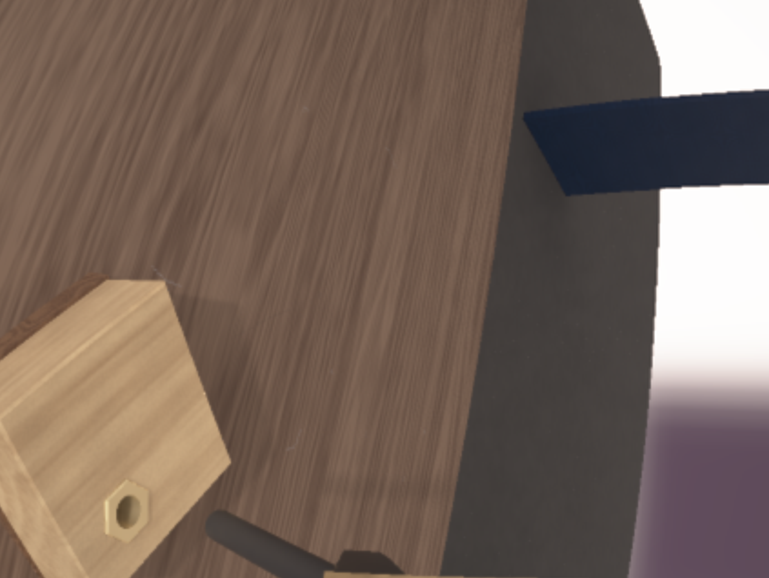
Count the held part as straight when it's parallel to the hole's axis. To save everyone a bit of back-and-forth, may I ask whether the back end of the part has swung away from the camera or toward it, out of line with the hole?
Toward
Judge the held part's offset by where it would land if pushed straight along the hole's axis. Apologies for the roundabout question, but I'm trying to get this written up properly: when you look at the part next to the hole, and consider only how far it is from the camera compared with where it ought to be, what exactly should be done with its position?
Move it closer to the camera
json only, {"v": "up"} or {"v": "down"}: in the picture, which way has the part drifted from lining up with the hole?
{"v": "up"}
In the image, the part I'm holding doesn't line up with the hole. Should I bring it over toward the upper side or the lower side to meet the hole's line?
lower
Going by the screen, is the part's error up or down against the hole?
The error is up on the screen.
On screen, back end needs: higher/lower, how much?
Higher, 8°
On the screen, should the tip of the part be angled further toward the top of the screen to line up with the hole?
No
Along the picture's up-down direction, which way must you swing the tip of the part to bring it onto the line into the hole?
Downward
